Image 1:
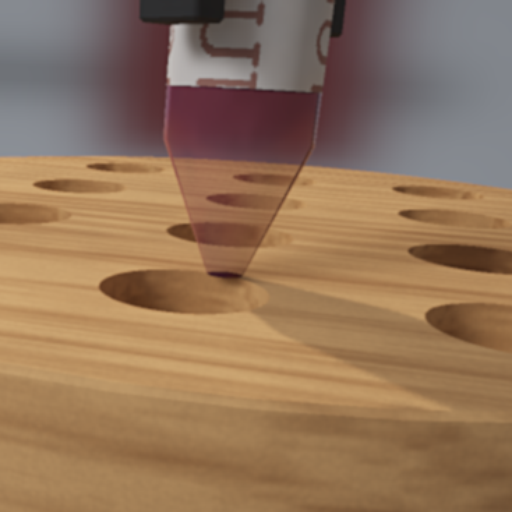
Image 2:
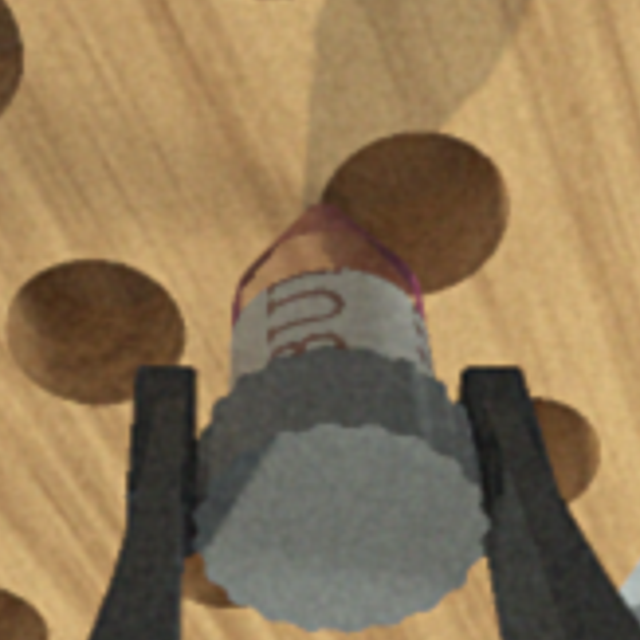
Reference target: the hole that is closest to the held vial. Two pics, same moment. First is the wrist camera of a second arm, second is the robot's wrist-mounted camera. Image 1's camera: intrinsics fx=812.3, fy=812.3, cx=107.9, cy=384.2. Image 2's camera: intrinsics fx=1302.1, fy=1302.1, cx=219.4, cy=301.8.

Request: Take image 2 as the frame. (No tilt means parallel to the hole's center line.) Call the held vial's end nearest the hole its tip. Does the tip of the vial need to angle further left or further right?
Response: Further left

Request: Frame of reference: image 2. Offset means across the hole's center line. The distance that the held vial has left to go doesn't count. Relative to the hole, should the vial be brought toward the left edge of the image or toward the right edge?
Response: It should be brought toward the right edge.

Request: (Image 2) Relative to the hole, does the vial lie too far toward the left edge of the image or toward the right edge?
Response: It lies too far toward the left edge.

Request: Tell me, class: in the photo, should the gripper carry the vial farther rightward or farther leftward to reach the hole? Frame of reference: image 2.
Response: It should carry it farther rightward.
